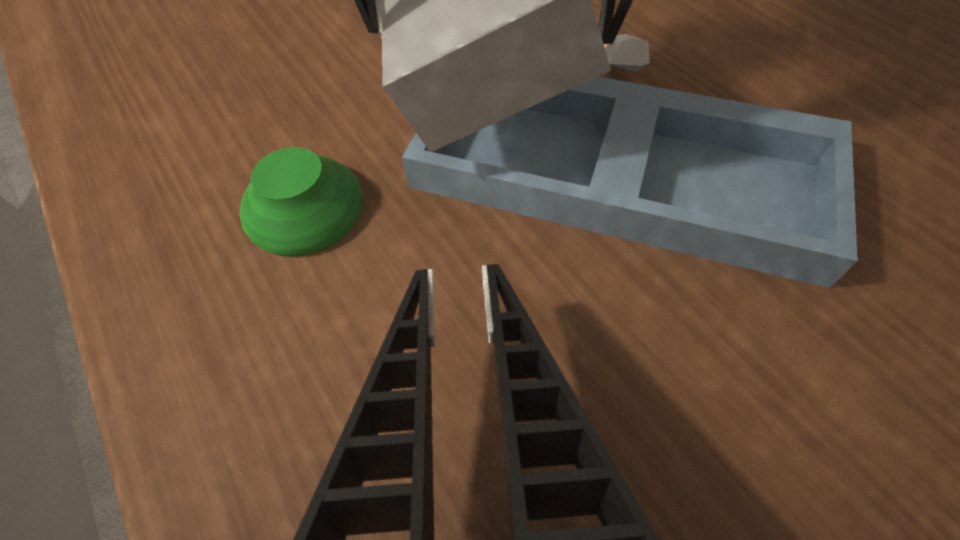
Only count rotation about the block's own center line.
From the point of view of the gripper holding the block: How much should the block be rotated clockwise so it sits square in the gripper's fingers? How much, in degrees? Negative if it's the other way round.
+16

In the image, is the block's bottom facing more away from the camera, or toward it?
away

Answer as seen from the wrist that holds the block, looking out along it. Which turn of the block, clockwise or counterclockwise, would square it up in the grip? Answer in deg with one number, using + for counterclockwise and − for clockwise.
-16

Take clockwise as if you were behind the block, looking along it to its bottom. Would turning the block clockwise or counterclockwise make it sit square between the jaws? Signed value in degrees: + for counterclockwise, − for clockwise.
-16
